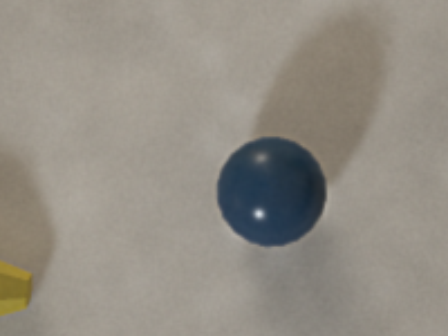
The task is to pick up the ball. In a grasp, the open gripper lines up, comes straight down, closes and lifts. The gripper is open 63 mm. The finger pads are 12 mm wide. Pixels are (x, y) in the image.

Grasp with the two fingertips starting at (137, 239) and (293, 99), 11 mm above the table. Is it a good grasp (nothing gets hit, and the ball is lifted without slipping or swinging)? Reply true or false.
false
